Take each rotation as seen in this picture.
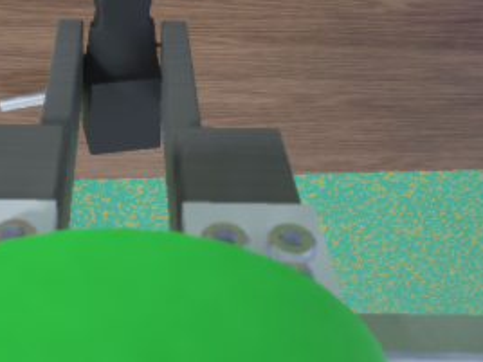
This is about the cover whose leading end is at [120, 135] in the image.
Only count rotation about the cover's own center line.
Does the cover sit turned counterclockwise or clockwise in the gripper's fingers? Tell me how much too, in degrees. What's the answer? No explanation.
counterclockwise, 12 degrees
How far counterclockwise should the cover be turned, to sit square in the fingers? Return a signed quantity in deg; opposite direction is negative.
-12
